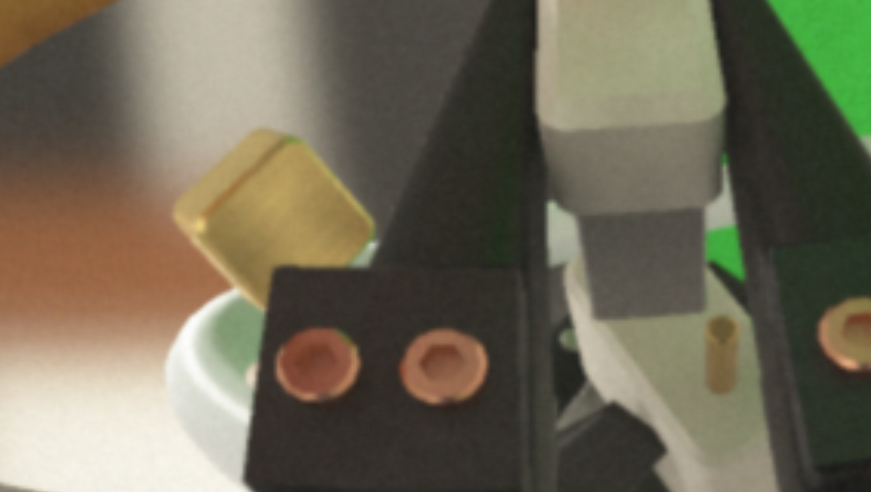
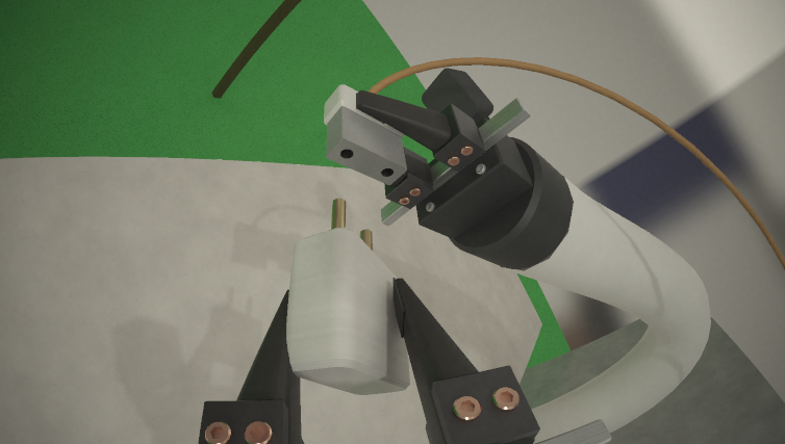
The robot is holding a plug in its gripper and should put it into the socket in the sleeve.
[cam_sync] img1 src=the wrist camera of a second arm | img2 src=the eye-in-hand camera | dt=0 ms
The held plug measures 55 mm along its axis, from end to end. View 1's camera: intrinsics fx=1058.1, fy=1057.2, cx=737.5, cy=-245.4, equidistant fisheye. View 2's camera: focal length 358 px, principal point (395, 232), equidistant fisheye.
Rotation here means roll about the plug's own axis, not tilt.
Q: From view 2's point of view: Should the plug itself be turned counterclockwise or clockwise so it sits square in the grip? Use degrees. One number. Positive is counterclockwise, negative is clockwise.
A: -27
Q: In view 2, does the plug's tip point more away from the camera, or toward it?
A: Away
